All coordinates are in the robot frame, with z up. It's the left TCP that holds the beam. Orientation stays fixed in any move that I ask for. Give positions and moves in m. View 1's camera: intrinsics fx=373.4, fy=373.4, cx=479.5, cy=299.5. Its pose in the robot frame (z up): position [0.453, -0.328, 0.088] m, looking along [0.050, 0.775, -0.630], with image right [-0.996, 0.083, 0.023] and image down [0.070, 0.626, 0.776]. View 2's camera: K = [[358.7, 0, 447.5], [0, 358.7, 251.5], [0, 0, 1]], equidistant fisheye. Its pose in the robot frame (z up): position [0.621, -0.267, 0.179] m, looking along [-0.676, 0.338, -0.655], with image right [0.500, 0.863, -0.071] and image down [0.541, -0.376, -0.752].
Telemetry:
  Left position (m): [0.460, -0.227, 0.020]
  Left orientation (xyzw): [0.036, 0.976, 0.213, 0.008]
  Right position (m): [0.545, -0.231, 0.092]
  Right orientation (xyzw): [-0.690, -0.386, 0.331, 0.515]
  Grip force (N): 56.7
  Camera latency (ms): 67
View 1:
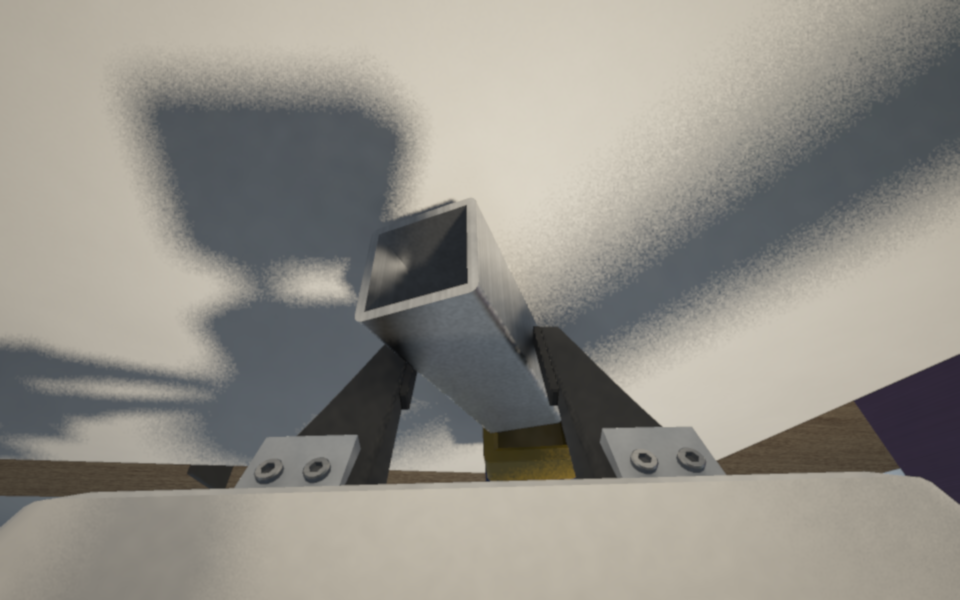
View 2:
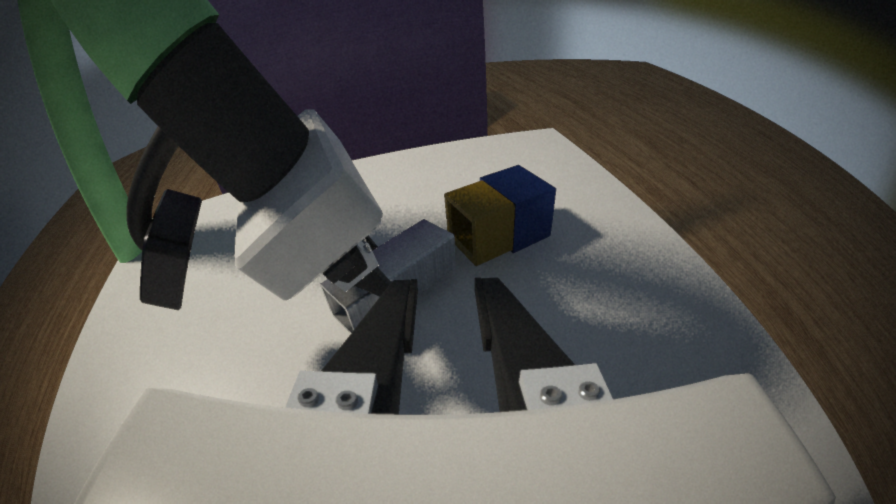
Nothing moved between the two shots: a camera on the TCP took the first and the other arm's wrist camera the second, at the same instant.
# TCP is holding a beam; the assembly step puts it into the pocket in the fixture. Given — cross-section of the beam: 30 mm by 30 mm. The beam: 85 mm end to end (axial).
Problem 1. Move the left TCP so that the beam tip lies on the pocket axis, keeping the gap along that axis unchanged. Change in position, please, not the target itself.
[-0.005, 0.000, 0.000]
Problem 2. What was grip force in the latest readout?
56.7 N
